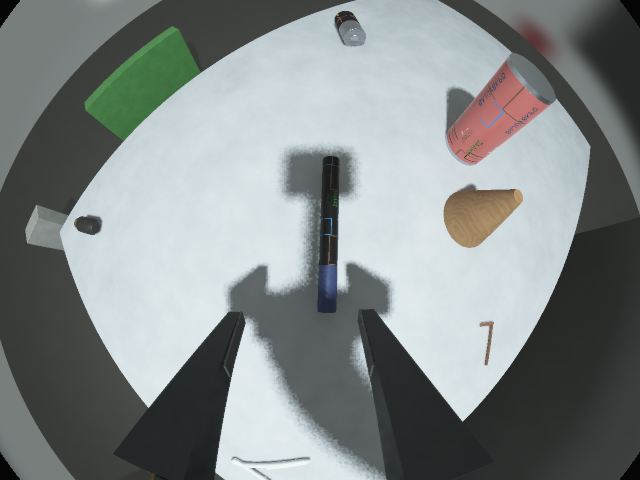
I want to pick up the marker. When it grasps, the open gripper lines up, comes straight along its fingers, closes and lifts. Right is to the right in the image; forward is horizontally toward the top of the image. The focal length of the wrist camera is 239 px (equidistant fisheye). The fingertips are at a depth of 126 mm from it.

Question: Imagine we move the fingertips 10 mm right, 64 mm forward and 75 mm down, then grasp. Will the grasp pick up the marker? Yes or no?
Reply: Yes
